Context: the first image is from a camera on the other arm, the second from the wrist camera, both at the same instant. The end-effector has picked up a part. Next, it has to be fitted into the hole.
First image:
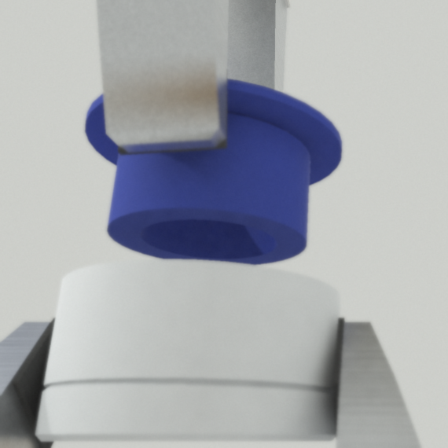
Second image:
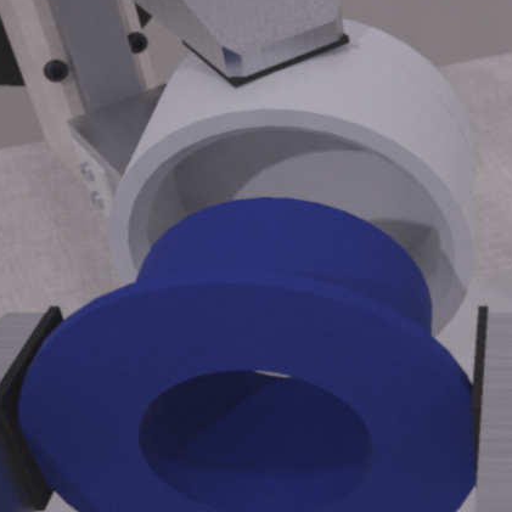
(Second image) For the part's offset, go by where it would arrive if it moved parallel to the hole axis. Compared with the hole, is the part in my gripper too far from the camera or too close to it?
It's too close to the camera.
